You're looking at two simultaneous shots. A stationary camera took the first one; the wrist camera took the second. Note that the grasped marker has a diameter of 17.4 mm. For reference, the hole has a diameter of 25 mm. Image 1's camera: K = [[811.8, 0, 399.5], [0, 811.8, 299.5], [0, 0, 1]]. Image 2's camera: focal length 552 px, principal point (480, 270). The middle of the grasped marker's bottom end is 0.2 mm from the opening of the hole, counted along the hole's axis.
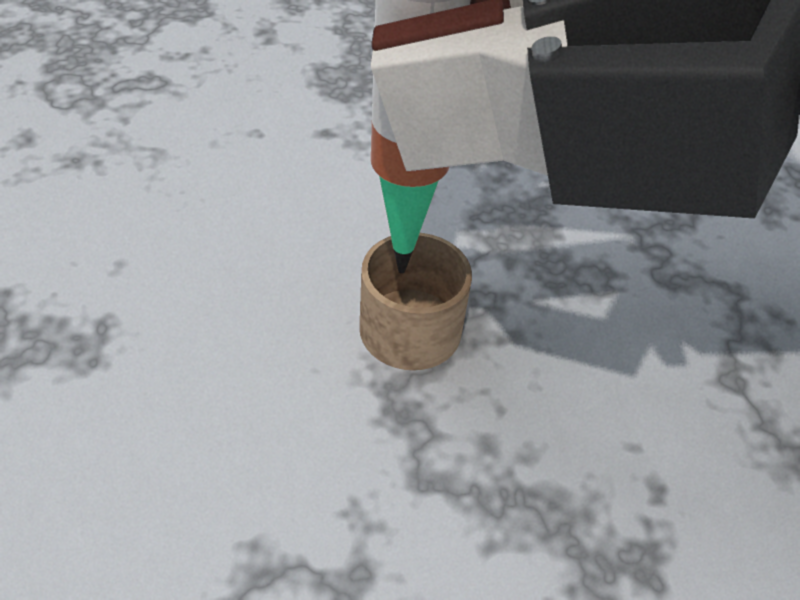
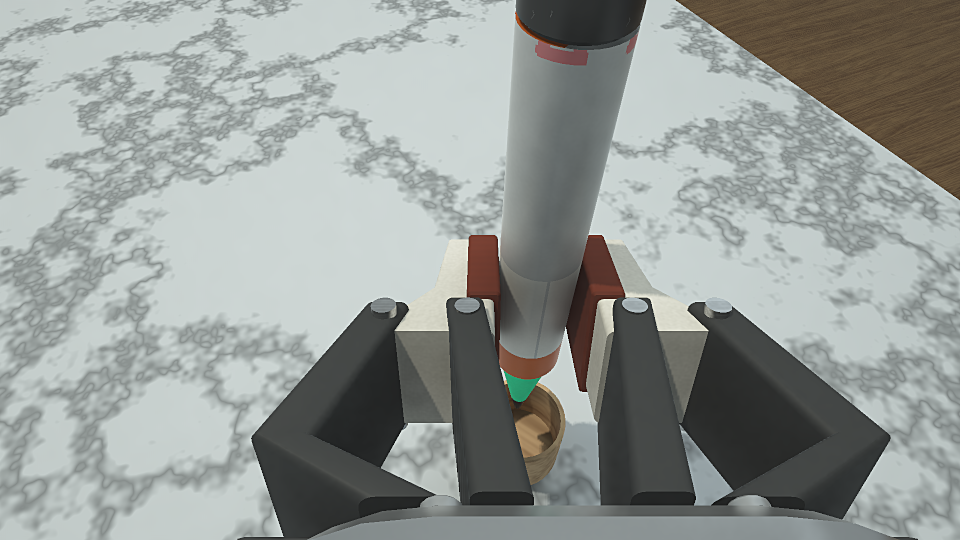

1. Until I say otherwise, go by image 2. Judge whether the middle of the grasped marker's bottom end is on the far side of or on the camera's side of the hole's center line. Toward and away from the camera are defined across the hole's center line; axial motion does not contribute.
far side
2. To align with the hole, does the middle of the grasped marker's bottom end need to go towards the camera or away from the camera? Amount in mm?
towards, 3.6 mm
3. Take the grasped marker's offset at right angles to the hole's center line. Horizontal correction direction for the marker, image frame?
right
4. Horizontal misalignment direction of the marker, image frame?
left
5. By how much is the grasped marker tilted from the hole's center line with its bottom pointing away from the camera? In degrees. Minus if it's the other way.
-1
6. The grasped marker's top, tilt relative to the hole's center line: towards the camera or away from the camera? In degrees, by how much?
away, 1 degree
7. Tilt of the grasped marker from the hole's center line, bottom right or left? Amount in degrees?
left, 1 degree
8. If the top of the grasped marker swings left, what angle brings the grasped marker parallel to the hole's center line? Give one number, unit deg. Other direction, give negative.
1
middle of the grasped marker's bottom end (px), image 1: (401, 271)
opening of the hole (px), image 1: (417, 270)
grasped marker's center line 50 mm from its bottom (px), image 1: (414, 102)
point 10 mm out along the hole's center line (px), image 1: (420, 241)
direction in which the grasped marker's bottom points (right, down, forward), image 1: [-0.05, 0.67, 0.74]
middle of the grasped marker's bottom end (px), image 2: (517, 406)
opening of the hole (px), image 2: (521, 417)
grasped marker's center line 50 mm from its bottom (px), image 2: (530, 318)
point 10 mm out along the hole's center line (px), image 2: (523, 404)
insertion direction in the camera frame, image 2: [0.00, 0.62, 0.79]
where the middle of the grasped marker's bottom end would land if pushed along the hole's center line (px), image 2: (517, 406)
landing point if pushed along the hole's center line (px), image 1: (401, 271)
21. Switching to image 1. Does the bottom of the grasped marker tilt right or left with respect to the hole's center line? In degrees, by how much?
right, 1 degree
